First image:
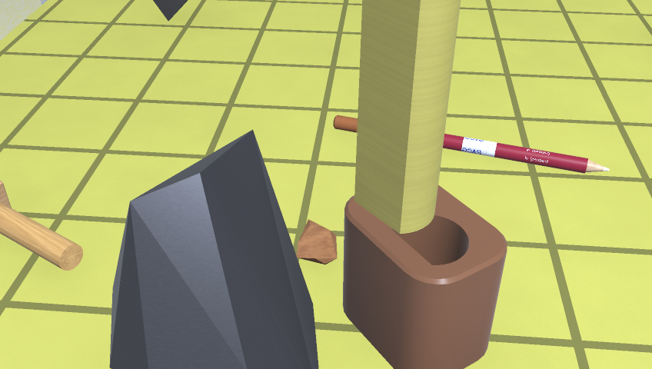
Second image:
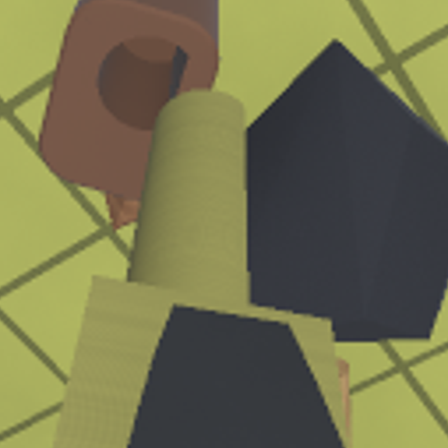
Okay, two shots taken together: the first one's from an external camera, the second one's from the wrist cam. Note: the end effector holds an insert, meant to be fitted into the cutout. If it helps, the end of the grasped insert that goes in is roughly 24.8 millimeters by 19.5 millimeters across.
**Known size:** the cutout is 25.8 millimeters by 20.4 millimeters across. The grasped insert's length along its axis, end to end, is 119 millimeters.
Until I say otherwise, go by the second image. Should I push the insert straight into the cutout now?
No. Turn the insert 6 degrees clockwise, as seen from its rear end. Shift the insert 0.015 m to the left and 0.004 m nearer to the camera. Then slide it straight in.
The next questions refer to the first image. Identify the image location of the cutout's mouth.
[429, 238]
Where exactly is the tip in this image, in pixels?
[393, 208]
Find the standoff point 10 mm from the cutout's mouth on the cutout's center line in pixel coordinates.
[432, 214]
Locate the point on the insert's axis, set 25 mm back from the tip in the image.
[399, 137]
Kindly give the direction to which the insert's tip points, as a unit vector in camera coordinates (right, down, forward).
[-0.01, 0.83, 0.56]
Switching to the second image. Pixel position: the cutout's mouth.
[148, 84]
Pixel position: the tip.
[205, 137]
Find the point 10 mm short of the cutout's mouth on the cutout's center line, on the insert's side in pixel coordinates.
[145, 101]
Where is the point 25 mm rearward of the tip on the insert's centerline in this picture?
[201, 191]
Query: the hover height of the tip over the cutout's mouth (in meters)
0.019
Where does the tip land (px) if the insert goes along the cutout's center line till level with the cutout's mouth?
[205, 104]
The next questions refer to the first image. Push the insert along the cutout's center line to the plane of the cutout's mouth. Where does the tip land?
[390, 254]
